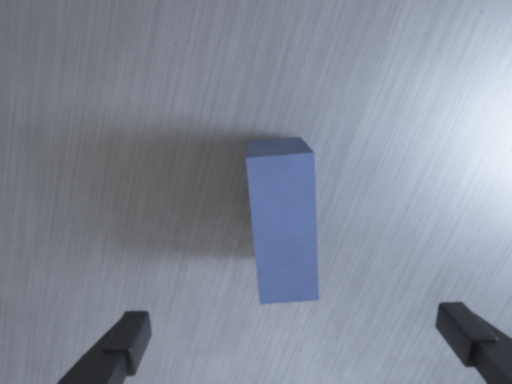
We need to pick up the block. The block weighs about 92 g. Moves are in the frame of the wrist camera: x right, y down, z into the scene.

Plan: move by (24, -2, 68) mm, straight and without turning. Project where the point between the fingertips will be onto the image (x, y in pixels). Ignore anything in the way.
(324, 266)

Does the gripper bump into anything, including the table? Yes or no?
No

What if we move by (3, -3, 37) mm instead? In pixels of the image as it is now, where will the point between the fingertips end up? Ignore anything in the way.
(289, 279)

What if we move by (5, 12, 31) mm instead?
(296, 319)

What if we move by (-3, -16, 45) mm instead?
(276, 247)
